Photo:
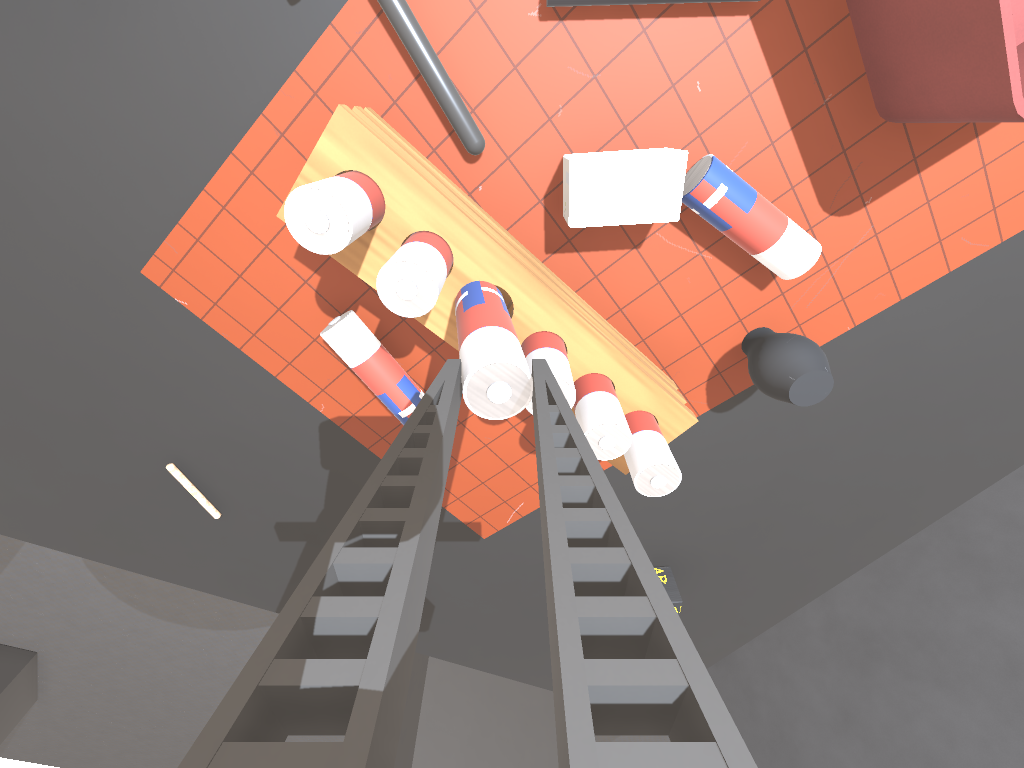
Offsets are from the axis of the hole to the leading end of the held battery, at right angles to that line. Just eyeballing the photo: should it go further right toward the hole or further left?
It should go further right.
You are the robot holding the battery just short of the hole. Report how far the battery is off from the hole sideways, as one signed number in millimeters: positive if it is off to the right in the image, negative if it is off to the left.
-4 mm
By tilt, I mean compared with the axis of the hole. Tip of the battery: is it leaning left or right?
Left.
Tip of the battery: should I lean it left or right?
Right.
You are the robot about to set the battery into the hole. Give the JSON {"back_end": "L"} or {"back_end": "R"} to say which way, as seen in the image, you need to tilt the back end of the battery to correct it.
{"back_end": "L"}
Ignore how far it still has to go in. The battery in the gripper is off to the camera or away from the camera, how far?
To the camera, 3 mm.
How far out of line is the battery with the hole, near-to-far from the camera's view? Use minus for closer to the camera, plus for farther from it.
-3 mm
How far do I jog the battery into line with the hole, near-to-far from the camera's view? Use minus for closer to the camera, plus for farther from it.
+3 mm
